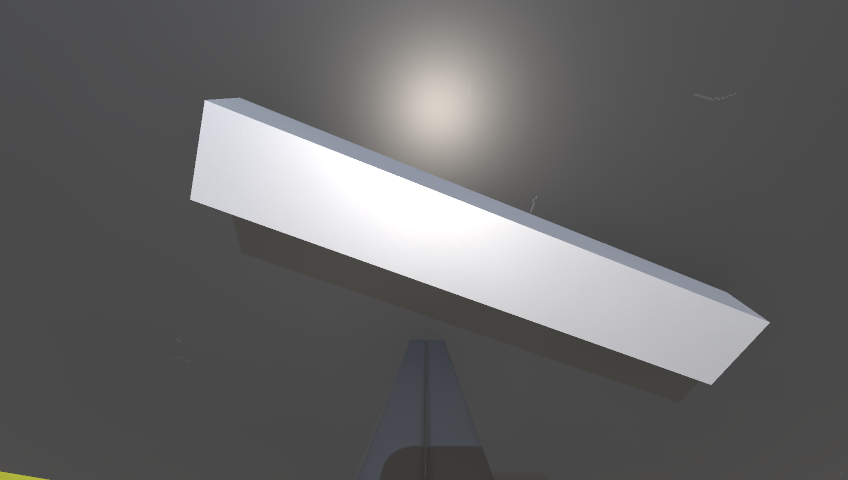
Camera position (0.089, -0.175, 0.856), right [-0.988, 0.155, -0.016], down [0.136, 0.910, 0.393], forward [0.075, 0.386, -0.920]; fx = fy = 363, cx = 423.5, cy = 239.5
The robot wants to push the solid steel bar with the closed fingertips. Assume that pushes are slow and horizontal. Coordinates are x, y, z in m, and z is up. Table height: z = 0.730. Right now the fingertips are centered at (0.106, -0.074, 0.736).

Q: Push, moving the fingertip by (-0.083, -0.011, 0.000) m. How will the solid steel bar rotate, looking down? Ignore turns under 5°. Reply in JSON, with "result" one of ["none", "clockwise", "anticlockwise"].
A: {"result": "anticlockwise"}
